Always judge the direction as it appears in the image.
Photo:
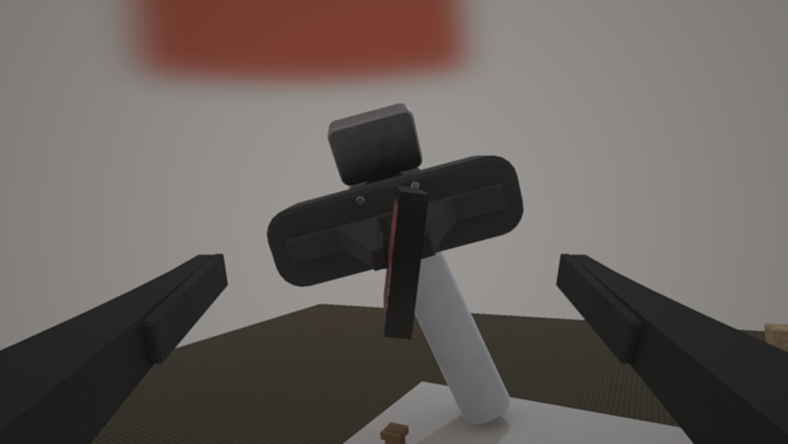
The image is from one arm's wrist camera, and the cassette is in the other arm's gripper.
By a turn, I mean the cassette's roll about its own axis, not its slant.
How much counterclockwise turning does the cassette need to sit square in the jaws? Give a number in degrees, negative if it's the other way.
+21

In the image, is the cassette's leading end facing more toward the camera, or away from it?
toward
